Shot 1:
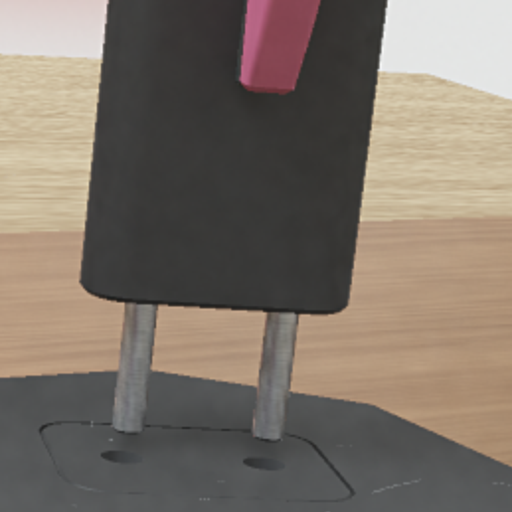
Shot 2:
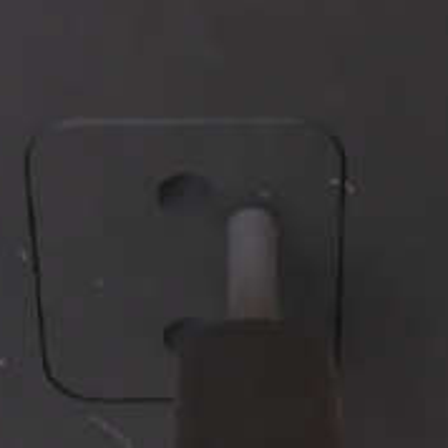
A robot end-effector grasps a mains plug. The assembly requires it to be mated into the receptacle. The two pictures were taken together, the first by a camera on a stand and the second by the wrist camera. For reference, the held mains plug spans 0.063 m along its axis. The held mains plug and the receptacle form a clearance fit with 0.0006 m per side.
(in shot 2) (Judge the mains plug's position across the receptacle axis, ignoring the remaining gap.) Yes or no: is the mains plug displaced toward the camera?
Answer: No
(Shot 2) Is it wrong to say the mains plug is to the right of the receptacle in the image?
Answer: No
